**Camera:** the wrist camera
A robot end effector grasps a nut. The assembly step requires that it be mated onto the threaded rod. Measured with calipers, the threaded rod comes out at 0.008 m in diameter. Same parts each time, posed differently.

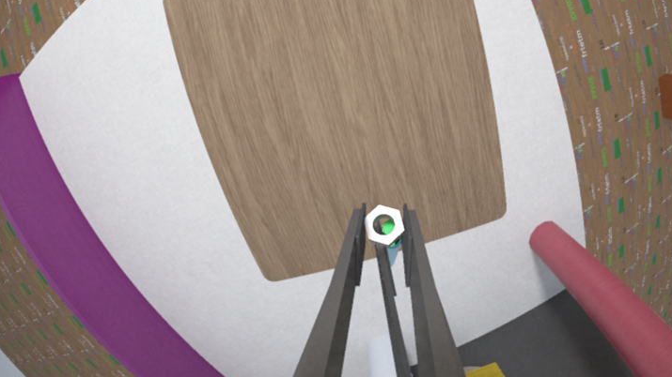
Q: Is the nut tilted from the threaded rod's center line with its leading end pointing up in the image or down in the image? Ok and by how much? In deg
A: down, 1 deg

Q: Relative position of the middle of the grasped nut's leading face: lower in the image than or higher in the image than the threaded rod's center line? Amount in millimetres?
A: lower, 0.8 mm
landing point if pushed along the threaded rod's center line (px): (384,230)

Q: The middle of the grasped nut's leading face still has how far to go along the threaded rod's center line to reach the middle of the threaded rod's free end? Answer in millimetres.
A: Hard to tell from nearly end-on: probably 0 to 9 mm. A look from the side would help.

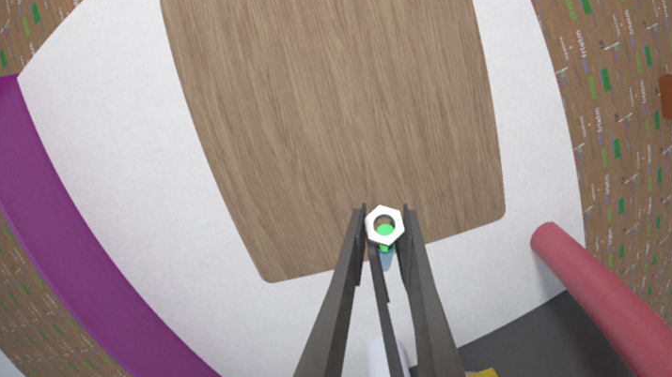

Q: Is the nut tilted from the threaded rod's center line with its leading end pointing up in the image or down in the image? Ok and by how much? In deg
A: 0 deg

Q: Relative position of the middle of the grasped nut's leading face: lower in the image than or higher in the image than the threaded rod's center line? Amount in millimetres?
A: higher, 1.9 mm
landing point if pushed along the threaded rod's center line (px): (384,228)

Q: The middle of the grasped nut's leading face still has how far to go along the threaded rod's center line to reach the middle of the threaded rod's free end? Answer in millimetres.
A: Hard to tell from nearly end-on: probably 0 to 7 mm. A look from the side would help.

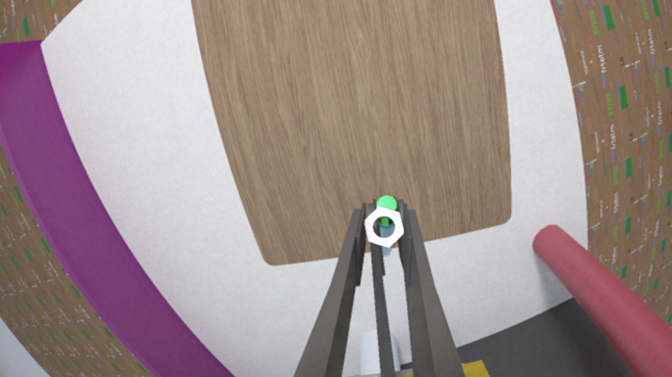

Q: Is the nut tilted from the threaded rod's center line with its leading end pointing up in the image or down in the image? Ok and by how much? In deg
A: up, 7 deg

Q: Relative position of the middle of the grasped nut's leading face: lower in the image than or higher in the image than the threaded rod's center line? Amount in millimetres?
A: lower, 9.6 mm
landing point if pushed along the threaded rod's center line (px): (384,229)
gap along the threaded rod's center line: 1.0 mm

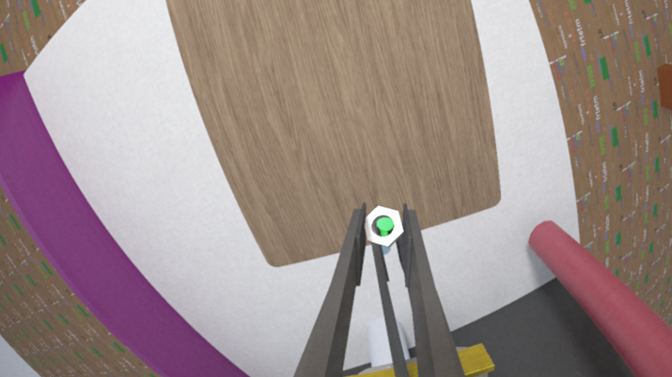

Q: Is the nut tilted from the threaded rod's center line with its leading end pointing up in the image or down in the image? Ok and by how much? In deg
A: 0 deg

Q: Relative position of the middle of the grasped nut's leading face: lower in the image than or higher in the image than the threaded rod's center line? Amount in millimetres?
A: lower, 6.0 mm
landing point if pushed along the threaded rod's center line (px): (384,236)

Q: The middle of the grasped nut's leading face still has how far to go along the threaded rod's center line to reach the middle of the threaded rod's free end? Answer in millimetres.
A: Hard to tell from nearly end-on: probably 13 to 28 mm. A look from the side would help.
